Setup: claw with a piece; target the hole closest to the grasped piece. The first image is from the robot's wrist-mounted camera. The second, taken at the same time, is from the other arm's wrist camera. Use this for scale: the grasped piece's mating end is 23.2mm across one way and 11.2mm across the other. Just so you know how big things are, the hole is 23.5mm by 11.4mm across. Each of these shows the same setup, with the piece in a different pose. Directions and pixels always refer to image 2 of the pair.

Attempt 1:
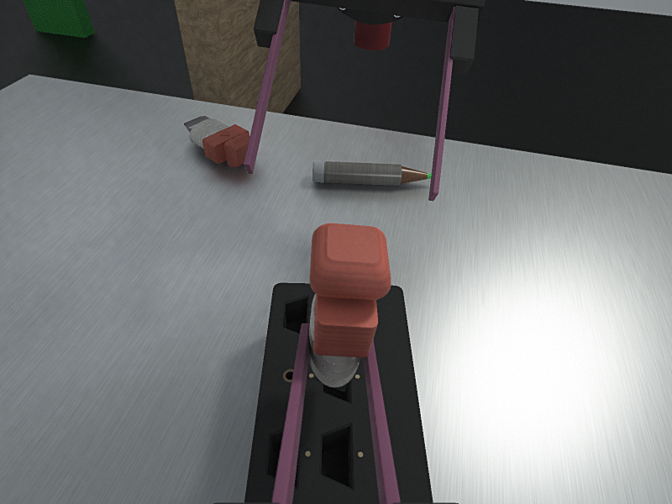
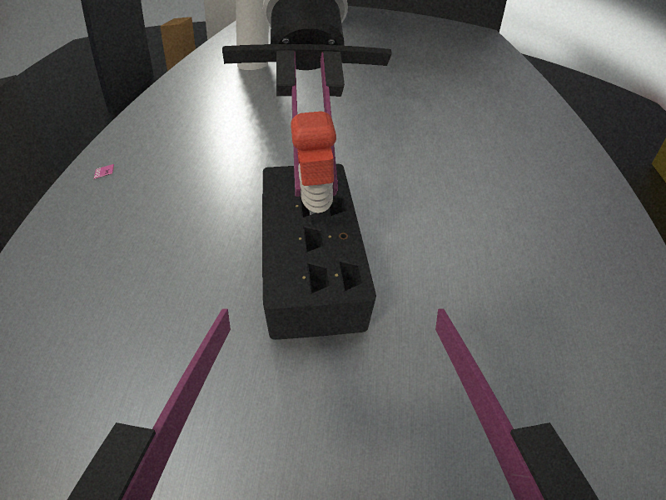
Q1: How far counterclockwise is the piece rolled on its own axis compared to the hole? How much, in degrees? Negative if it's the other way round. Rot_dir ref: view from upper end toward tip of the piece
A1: 0
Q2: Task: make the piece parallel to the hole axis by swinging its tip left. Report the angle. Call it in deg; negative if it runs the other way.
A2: 4
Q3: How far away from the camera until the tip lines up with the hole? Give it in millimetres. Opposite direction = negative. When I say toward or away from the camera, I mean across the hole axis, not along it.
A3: -6.3
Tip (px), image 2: [318, 214]
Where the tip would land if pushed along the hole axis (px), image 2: [317, 231]
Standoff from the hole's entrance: 15.8 mm

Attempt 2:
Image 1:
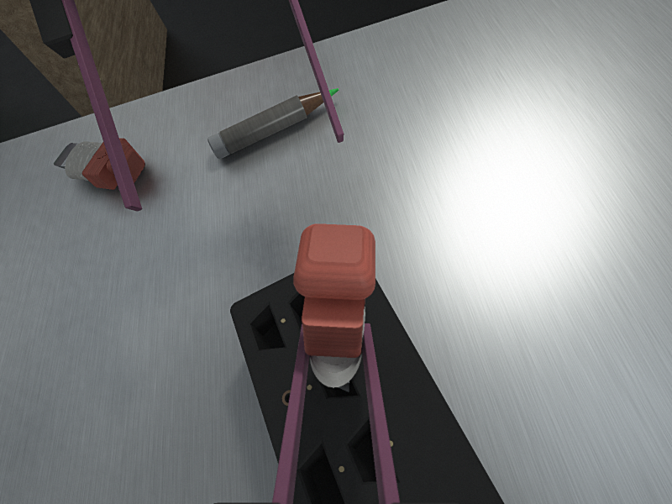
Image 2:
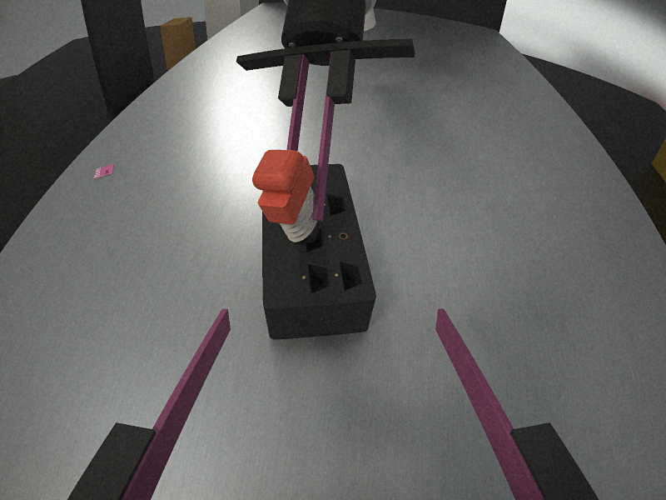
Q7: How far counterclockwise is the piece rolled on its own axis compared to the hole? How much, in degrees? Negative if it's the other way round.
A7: -26
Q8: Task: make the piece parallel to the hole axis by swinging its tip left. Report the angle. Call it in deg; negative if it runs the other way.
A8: 16
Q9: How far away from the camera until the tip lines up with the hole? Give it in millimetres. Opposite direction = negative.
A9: 0.4
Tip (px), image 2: [310, 234]
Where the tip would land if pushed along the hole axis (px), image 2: [310, 238]
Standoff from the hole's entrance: 3.7 mm

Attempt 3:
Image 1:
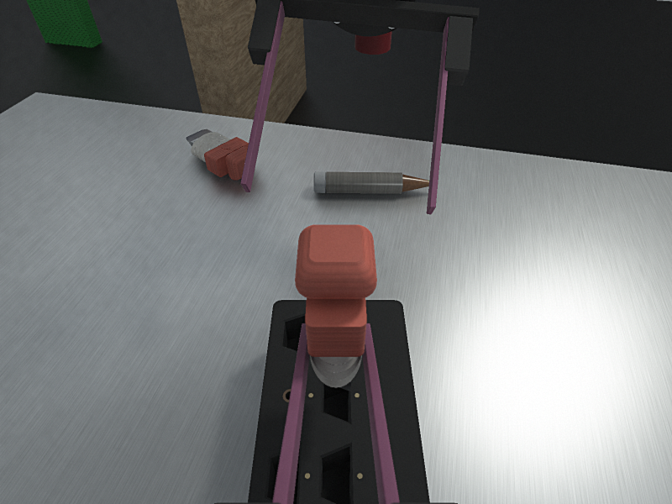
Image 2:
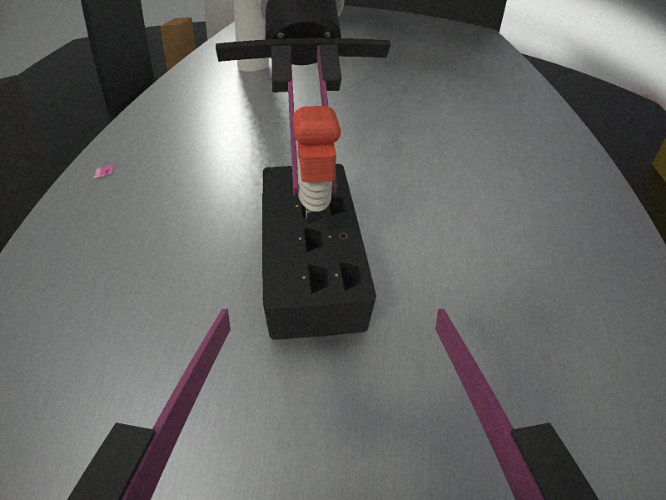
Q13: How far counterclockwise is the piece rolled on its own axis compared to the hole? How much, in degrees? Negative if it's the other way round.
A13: 0
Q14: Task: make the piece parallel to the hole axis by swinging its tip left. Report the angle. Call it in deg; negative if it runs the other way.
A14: 0
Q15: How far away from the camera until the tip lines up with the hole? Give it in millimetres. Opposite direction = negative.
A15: 0.0
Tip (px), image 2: [314, 214]
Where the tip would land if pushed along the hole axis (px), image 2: [313, 237]
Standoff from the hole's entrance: 22.3 mm

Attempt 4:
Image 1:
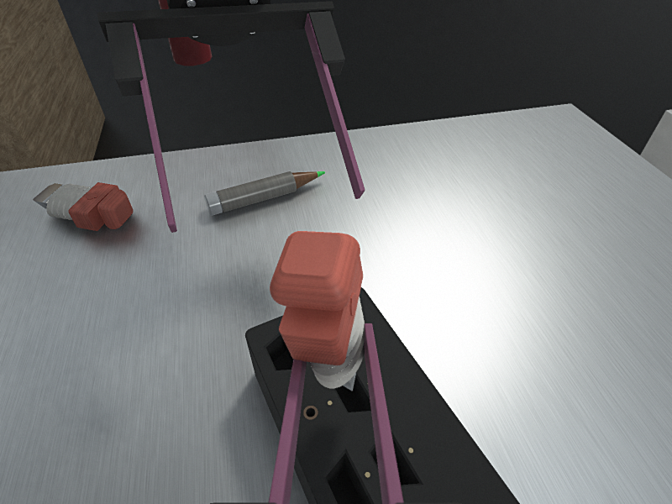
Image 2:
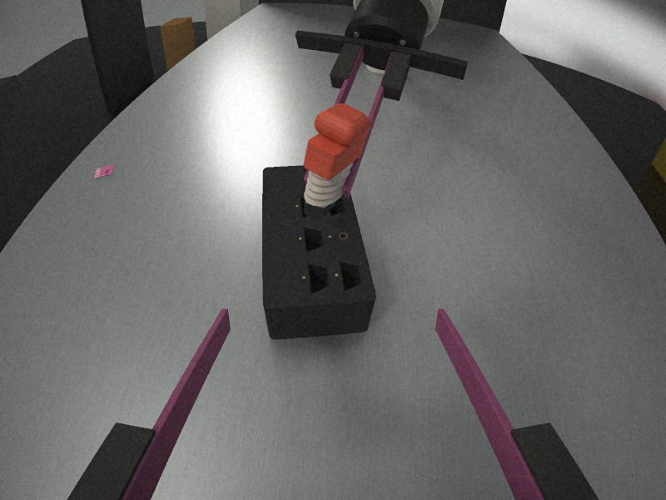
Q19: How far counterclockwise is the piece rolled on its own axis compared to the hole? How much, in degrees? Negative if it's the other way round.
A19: -40
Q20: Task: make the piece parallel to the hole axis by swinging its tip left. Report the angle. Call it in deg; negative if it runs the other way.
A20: -10
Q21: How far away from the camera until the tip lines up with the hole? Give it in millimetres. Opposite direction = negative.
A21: 0.1
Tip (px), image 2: [319, 212]
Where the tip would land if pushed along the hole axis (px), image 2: [318, 238]
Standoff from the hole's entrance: 24.2 mm
